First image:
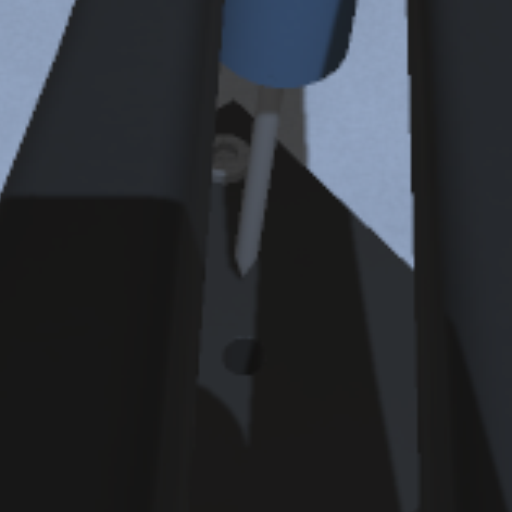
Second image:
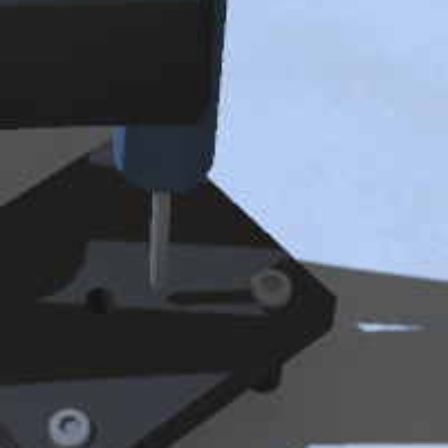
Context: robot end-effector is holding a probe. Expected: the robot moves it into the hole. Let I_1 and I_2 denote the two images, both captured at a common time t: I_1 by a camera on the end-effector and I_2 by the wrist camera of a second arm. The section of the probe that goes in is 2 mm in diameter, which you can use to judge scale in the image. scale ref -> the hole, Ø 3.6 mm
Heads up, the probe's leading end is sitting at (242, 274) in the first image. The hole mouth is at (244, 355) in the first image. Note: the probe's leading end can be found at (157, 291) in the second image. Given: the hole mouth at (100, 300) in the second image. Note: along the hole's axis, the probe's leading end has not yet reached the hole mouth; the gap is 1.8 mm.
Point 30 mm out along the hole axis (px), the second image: (97, 145)
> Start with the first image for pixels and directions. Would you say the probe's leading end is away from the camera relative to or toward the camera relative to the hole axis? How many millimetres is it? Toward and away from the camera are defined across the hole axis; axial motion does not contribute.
Away, 6.8 mm
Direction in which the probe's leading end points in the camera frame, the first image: [-0.13, 0.77, 0.63]
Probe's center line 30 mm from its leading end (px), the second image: (163, 149)
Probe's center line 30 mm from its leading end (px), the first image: (279, 32)
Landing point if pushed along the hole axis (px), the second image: (157, 300)
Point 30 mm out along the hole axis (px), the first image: (255, 118)
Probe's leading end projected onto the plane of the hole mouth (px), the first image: (242, 287)
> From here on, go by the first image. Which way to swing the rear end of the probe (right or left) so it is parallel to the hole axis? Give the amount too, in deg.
Left, 4°
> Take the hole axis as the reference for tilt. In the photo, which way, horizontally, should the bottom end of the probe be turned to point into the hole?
Right
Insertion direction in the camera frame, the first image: [-0.07, 0.77, 0.64]
